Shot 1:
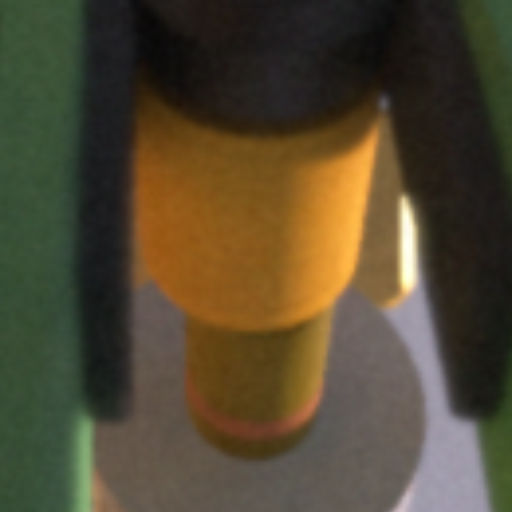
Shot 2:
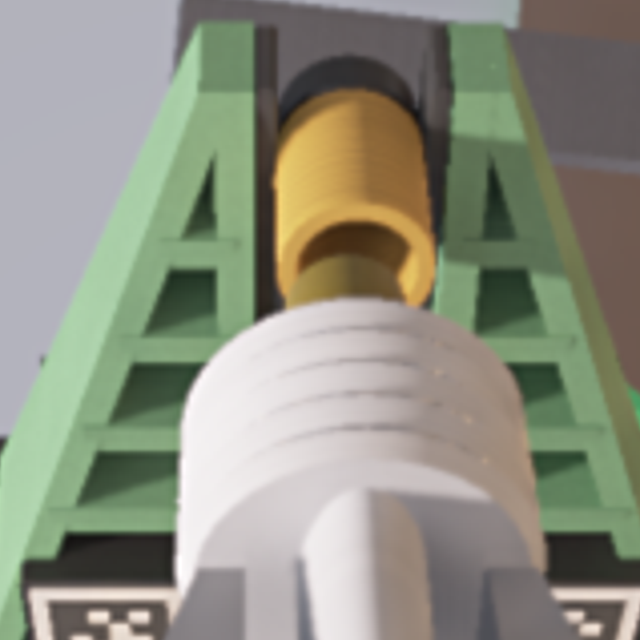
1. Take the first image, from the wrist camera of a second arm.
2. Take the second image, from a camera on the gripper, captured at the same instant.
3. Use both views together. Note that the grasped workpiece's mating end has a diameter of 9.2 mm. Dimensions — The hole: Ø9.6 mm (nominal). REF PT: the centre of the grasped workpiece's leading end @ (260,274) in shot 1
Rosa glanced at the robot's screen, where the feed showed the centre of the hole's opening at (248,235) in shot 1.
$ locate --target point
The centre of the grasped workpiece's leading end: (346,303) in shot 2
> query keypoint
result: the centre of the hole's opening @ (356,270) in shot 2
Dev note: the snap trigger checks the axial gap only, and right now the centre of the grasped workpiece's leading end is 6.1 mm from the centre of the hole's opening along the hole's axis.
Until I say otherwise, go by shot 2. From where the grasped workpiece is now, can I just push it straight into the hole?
No. Shift the grasped workpiece 1 mm to the right and 1 mm away from the viewer. Then slide it straight in.
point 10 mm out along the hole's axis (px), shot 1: (242,326)
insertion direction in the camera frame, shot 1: [-0.05, -0.68, -0.74]
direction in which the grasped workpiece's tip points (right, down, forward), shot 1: [-0.05, -0.68, -0.74]
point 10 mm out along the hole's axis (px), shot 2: (361,348)
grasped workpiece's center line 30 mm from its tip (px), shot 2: (361,580)
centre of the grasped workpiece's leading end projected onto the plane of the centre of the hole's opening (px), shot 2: (343,256)
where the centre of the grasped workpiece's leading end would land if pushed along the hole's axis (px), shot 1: (265,216)
